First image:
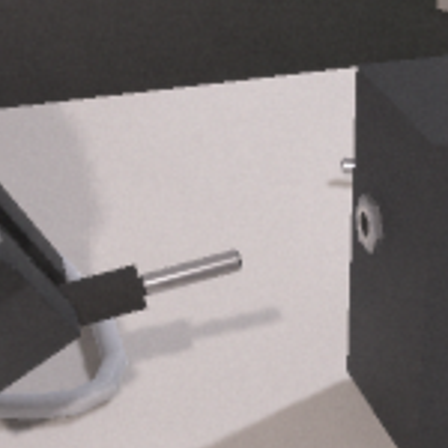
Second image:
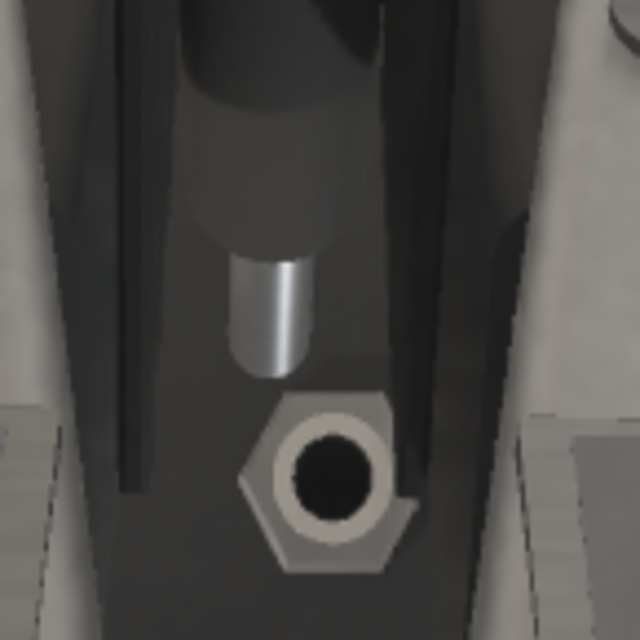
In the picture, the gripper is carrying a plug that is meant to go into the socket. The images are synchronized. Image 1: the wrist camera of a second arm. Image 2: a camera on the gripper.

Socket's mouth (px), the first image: (364, 224)
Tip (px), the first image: (240, 259)
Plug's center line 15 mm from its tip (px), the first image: (157, 281)
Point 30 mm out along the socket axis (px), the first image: (204, 246)
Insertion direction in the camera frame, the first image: [0.94, -0.16, 0.29]
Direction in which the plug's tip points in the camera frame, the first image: [0.95, -0.27, 0.13]
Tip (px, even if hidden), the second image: (268, 342)
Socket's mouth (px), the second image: (332, 477)
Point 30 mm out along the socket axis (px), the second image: (306, 365)
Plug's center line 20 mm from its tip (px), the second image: (275, 153)
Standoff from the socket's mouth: 24.0 mm
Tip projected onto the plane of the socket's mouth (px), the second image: (294, 434)
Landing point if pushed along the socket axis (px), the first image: (368, 241)
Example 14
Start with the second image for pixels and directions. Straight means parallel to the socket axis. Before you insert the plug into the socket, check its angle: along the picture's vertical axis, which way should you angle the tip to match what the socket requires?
Up
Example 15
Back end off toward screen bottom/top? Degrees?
Toward screen top, 11°
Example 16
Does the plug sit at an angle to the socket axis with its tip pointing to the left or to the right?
Left
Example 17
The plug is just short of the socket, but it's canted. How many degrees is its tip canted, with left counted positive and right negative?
+4°
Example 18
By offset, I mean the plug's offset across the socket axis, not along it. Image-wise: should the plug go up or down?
Down
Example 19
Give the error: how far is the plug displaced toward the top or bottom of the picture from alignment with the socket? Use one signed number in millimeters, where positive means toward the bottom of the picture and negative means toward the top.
-2.3 mm
